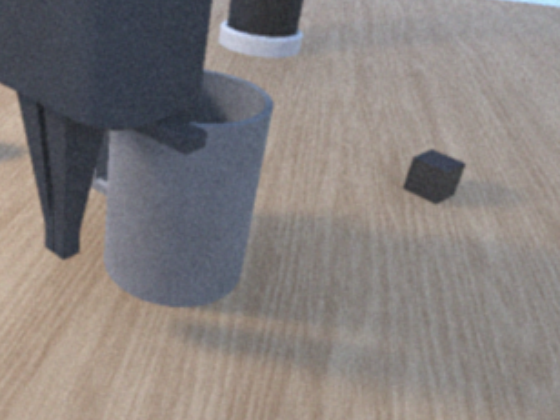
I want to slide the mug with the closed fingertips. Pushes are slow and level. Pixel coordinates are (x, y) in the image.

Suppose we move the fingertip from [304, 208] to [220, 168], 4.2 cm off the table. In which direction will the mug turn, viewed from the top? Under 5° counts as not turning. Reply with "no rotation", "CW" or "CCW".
CCW
